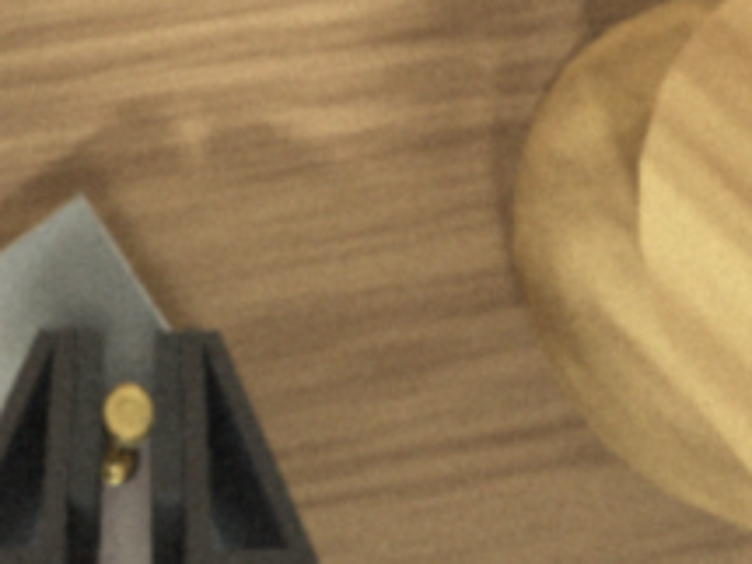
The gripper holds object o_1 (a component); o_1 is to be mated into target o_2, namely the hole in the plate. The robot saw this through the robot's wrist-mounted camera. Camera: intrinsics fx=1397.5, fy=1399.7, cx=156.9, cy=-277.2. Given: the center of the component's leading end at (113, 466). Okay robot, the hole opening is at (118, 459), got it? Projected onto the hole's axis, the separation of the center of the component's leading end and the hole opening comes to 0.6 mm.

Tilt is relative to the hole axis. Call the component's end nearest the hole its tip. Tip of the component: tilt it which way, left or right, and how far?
4° to the right

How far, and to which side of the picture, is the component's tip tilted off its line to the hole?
4° to the left

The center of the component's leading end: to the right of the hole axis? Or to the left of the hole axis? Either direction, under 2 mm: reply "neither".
neither

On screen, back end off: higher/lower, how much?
Higher, 19°

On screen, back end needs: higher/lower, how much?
Lower, 19°
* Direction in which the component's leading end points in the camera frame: [-0.09, 0.64, 0.76]
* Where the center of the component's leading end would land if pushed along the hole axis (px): (113, 466)
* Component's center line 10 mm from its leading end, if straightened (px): (112, 482)
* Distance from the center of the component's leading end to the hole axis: 0.8 mm
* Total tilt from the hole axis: 20°
